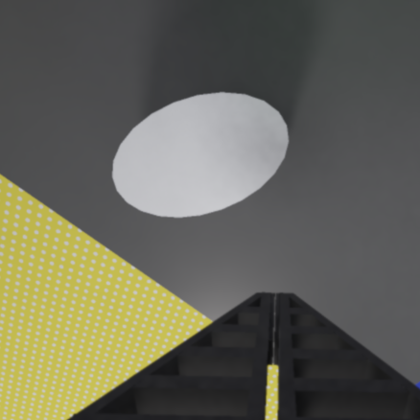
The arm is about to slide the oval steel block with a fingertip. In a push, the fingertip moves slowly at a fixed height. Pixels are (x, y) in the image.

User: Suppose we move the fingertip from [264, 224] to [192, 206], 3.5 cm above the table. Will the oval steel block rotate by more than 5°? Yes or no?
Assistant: Yes
